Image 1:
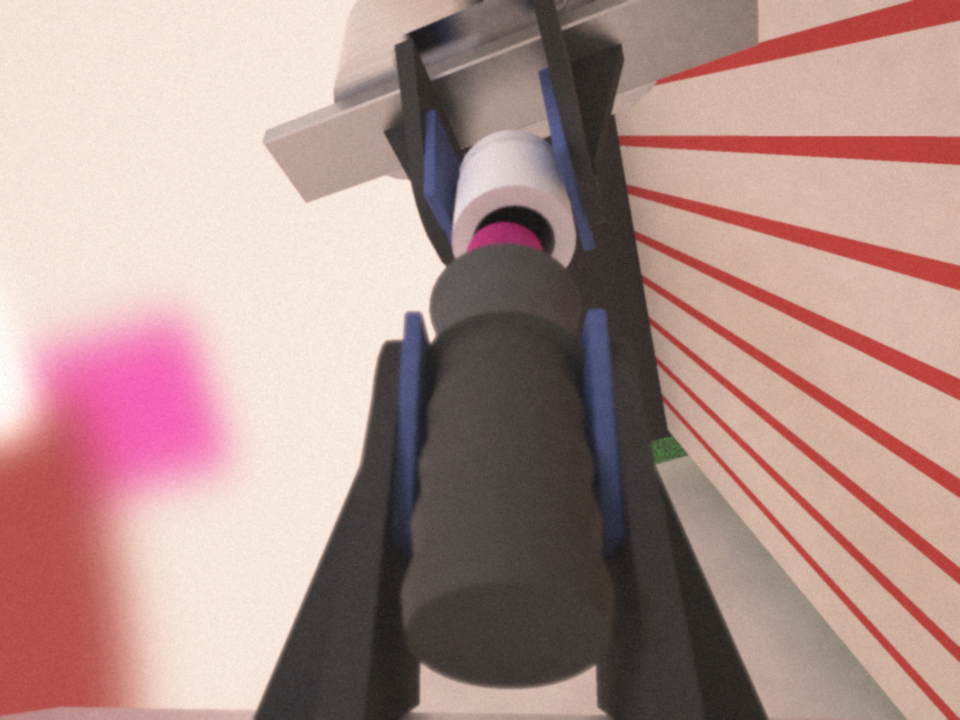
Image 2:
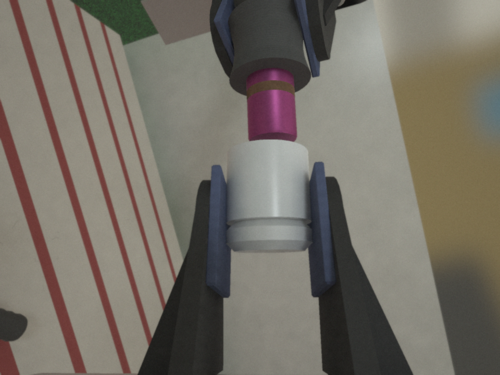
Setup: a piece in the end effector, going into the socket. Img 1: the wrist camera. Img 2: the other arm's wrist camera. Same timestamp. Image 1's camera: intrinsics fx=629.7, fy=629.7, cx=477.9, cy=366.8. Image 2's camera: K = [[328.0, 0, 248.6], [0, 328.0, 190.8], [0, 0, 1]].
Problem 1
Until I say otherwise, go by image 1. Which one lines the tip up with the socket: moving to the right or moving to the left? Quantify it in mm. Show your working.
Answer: Tip at (504, 256), socket at (513, 243)
Gap along the axis ≈ 3.7 mm
Pushed straight in, it lands at (504, 244)
Its miss has a component of 9.6 px to the left
Scale that way ≈ 6.0 px/mm
Offset = 9.6 / 6.0 = 1.6 mm
So: 1.6 mm right

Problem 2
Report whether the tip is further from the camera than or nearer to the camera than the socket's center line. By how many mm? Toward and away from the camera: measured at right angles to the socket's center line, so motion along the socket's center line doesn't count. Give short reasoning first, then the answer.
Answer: Image 1: tip at (504, 256), socket at (513, 243)
Image 2: tip at (272, 140), socket at (266, 154)
Let g be the gap along the axis, d the offset away from image 1's camera, and s the offset to the right in image 1
s ≈ -1.6 mm
In image 1 it looks 2.1 mm out along the axis: 0.51 g + 0.86 d + 0.01 s = 2.1
In image 2 it looks 3.6 mm out along the axis: 0.94 g - 0.32 d - 0.1 s = 3.6
Solving: g = 3.7 mm, d = 0.2 mm
So: 0.2 mm further

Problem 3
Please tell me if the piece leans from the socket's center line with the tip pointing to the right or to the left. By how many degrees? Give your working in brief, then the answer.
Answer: Tip at (504, 256)
50 mm back along its center line: (506, 494)
If it were straight, that would be at (507, 515)
The difference has a component of 0.7 px to the left
At about 9.84 px/mm, that's 0.7 / 9.84 = 0.1 mm
Its back end leans asin(0.1 / 50) = 0° that way
So: 0°

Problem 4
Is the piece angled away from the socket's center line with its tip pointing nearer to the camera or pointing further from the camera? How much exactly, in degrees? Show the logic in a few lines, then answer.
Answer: Tip at (504, 256)
50 mm back along its center line: (506, 494)
If it were straight, that would be at (507, 515)
The difference has a component of 19.7 px nearer to the camera
At about 5.9 px/mm, that's 19.7 / 5.9 = 3.3 mm
Its back end leans asin(3.3 / 50) = 4° that way, so its tip points further from the camera
So: 4° further
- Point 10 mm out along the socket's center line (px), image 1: (514, 276)
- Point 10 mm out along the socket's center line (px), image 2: (266, 118)
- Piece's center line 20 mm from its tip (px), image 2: (269, 68)
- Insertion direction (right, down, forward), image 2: [0.01, 0.97, -0.22]
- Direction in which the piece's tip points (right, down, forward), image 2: [0.03, 0.99, -0.16]
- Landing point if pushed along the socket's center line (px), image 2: (273, 154)

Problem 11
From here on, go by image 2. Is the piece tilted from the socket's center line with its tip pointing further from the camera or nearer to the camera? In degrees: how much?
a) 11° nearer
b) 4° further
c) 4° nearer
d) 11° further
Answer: b

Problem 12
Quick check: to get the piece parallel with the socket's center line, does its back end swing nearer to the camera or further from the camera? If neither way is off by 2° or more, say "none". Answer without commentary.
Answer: Further
